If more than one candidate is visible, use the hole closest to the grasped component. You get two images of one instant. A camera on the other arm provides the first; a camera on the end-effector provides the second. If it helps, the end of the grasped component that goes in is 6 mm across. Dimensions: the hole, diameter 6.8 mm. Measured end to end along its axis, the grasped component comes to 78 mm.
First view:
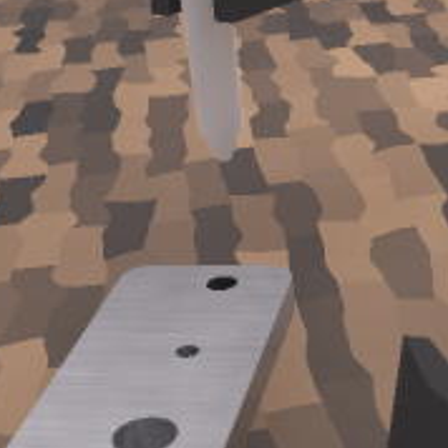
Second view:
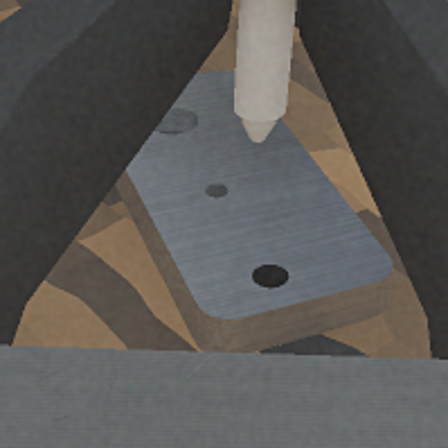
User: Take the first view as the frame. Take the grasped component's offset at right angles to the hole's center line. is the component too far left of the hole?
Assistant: no

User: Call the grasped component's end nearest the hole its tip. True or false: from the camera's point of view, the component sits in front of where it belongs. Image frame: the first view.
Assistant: True

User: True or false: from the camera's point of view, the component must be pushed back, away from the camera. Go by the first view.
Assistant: True
